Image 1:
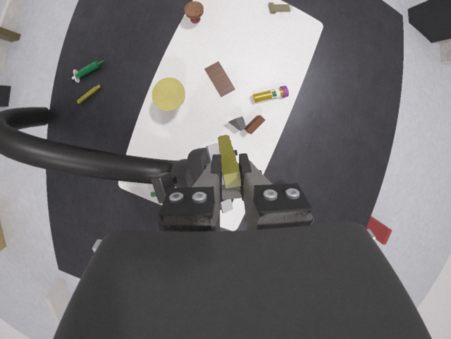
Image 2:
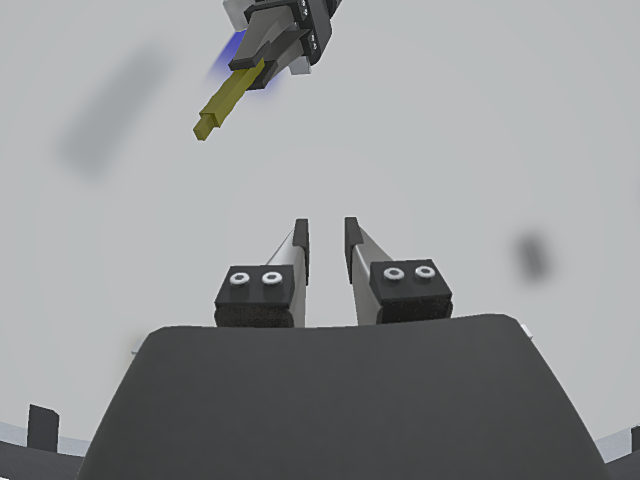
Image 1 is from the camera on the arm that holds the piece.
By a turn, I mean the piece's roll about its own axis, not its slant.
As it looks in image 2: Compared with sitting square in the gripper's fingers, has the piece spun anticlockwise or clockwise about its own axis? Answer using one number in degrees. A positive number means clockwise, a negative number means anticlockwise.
7

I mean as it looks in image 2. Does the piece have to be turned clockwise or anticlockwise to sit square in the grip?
anticlockwise

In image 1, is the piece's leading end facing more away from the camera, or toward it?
away
